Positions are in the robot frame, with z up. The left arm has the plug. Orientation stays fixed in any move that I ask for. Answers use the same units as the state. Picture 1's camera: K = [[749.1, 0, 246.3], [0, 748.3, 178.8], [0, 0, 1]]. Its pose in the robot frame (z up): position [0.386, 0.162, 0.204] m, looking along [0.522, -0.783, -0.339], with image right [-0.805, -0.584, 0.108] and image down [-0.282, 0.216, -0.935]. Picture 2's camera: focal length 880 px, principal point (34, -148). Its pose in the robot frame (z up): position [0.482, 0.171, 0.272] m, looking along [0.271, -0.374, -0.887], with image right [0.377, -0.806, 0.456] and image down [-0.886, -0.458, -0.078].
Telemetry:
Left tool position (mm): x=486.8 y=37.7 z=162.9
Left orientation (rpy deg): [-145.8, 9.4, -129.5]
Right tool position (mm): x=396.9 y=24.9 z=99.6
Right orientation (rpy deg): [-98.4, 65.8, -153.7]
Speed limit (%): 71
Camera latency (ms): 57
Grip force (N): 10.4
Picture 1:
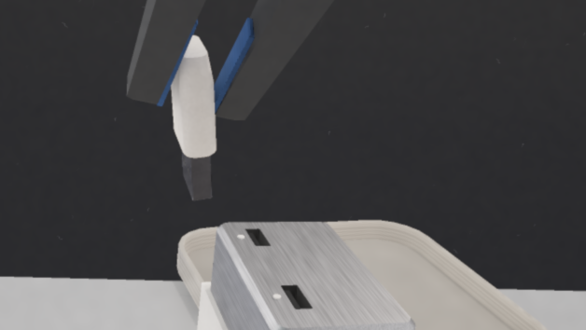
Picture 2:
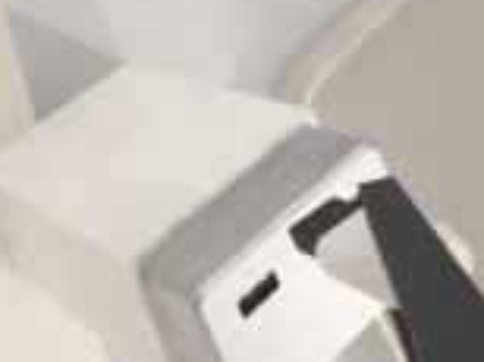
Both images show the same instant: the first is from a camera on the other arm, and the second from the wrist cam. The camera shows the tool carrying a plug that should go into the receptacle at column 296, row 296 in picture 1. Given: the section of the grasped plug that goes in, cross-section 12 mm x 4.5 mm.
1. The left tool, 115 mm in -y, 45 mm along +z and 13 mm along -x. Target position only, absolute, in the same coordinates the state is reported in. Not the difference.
x=473.8 y=-77.3 z=207.9
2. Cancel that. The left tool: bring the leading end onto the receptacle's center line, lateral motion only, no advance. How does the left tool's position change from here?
x=-18.4 y=-21.2 z=0.0
